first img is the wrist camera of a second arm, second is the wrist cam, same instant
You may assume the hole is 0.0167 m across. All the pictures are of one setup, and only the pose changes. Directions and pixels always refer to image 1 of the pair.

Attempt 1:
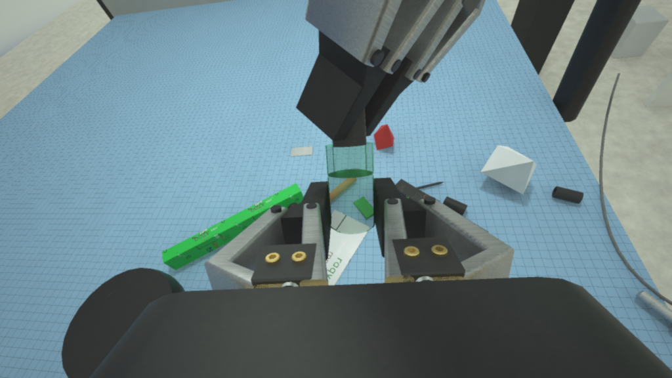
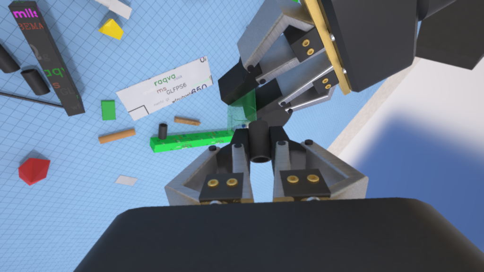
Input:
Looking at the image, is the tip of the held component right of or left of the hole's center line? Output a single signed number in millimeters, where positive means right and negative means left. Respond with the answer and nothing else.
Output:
0.2
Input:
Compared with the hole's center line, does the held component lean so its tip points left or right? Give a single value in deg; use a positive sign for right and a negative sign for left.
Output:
1
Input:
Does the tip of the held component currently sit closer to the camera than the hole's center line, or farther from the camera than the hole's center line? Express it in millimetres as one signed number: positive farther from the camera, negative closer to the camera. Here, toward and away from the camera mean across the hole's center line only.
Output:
-14.7

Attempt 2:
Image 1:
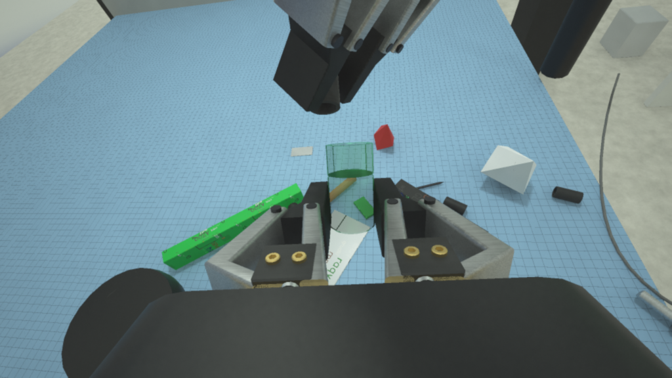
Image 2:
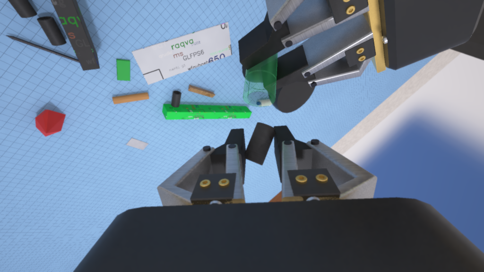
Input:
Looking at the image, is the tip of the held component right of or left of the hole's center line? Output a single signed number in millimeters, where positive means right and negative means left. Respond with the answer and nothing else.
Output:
-10.9
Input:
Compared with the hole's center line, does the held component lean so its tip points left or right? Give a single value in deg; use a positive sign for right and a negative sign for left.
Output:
1
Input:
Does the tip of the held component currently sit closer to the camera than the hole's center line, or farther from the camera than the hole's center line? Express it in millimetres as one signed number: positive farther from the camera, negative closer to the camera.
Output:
-1.1

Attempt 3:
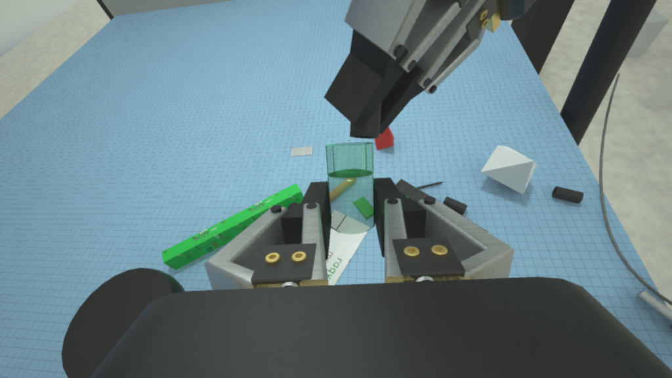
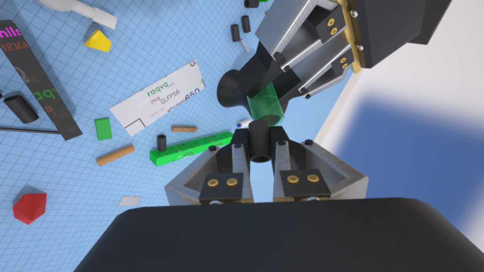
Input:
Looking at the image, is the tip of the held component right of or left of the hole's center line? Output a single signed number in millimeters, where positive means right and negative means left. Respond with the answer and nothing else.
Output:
7.7
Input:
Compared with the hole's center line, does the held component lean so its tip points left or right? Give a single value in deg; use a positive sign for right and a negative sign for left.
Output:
-6
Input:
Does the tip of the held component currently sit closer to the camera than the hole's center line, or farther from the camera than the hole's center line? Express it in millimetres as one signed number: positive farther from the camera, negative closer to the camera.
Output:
6.6

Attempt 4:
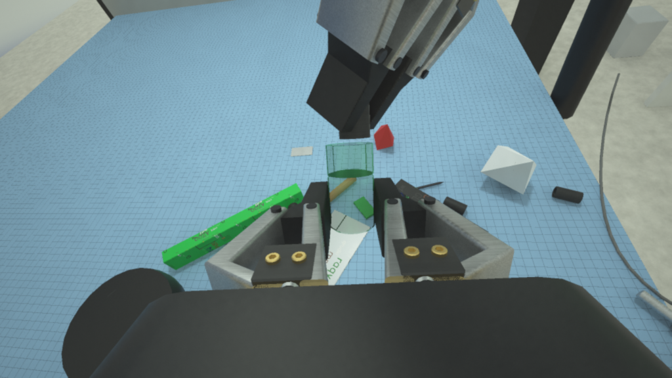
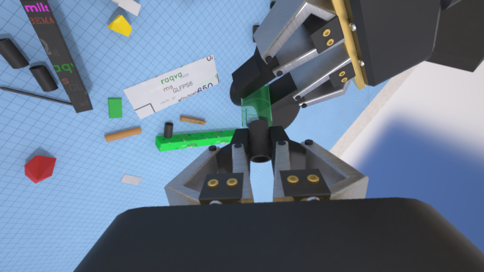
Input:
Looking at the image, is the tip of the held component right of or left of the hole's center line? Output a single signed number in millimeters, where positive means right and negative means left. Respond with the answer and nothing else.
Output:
2.9
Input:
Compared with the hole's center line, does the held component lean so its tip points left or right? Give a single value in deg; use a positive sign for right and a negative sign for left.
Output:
0
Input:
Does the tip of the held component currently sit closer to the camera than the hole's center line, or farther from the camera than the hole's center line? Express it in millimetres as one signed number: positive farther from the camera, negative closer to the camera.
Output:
-2.6

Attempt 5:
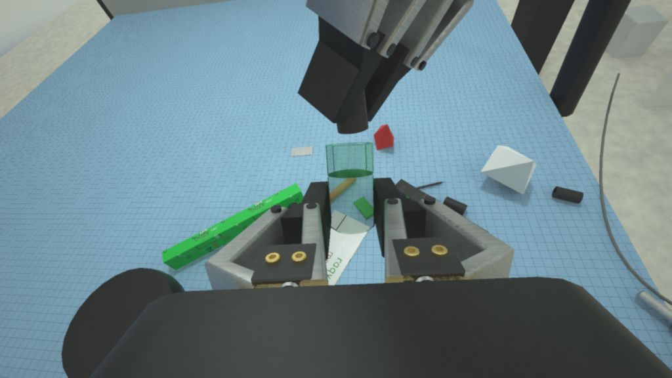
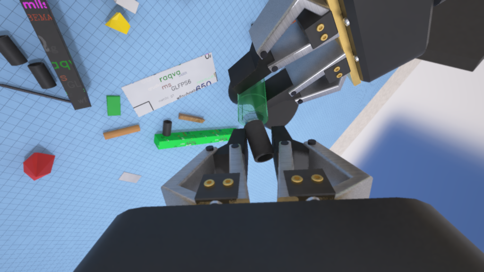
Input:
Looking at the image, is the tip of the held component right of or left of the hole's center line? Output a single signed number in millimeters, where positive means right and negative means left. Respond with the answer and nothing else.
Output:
2.2
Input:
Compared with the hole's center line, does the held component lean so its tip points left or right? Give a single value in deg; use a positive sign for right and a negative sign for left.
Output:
5
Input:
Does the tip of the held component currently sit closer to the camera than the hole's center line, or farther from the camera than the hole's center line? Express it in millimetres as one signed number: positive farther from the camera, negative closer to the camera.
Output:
-1.3
